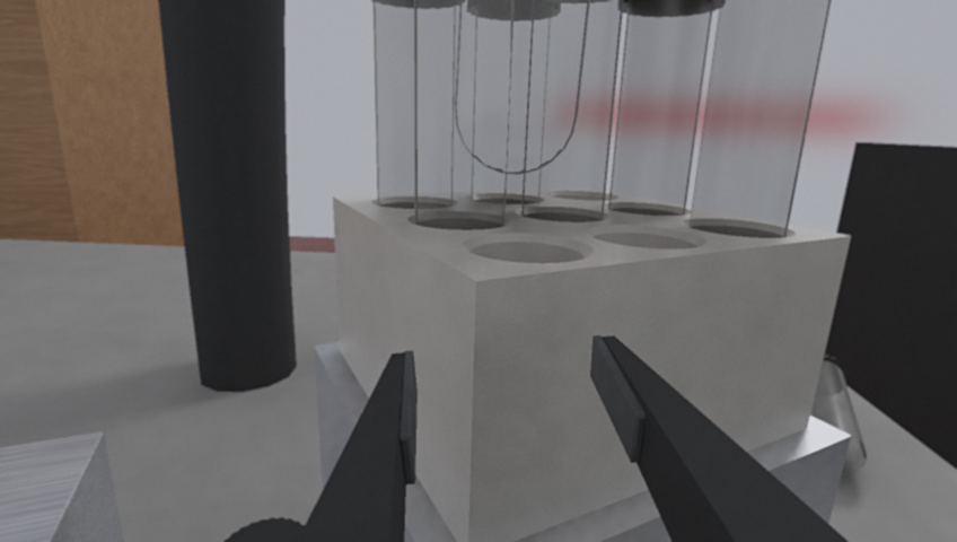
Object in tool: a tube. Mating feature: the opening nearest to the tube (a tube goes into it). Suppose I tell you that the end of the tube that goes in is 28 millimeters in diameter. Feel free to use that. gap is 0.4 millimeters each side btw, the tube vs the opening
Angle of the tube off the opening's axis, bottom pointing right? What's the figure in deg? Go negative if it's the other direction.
-2

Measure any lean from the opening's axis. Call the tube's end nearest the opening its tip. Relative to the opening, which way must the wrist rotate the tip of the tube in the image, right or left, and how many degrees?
Right, 2 degrees

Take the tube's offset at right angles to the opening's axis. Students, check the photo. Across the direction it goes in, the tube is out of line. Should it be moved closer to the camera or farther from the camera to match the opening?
Farther

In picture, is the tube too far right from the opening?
No

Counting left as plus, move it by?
-5 mm

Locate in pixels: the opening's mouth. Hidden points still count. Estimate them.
[527, 246]

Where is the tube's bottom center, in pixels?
[510, 173]

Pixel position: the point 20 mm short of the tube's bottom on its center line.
[518, 83]

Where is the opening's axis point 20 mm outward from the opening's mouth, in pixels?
[531, 165]

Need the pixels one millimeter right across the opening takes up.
4.0

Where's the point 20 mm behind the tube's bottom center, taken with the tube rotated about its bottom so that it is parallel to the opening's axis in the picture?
[515, 83]

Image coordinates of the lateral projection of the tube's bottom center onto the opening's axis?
[531, 172]

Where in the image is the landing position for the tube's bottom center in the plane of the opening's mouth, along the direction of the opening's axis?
[507, 248]
